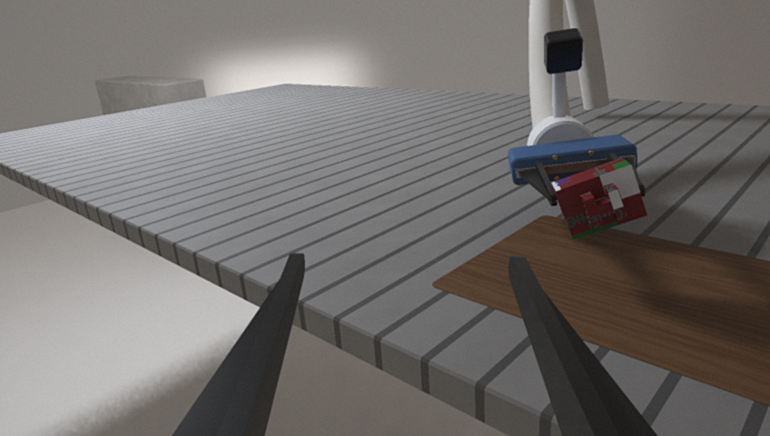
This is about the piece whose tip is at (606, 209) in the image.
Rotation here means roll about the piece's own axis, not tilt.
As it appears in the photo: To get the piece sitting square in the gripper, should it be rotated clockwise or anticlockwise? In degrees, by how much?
Clockwise, 14°
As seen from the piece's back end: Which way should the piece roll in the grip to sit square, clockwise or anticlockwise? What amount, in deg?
Anticlockwise, 14°
